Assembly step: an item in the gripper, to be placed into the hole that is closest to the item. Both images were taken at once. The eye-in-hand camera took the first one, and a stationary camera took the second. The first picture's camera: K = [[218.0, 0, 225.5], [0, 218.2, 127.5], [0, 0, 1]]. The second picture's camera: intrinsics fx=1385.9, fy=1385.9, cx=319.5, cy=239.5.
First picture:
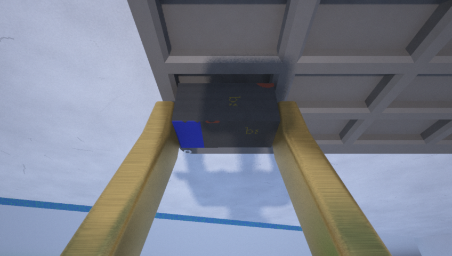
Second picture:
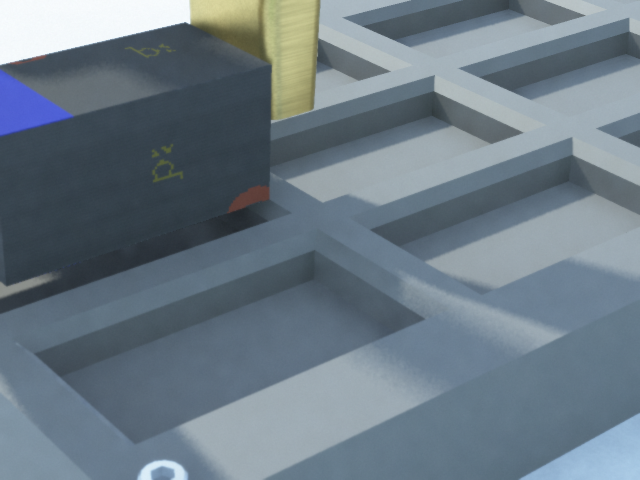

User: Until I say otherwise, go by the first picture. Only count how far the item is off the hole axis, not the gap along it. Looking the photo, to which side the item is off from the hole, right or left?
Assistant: Right
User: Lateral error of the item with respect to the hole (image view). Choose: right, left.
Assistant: Right
